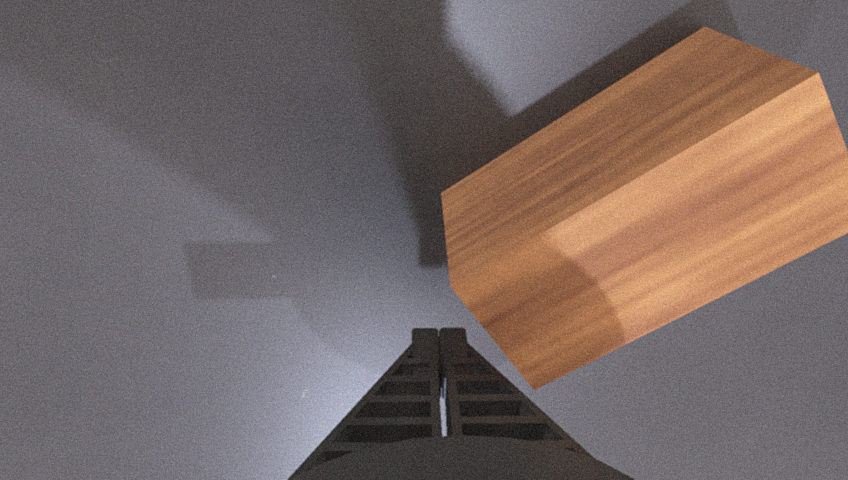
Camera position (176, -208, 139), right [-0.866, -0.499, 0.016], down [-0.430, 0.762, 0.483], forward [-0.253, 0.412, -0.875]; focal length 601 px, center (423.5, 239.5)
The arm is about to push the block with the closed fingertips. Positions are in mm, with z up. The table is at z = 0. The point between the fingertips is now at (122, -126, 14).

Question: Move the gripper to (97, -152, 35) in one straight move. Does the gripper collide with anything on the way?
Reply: Yes.
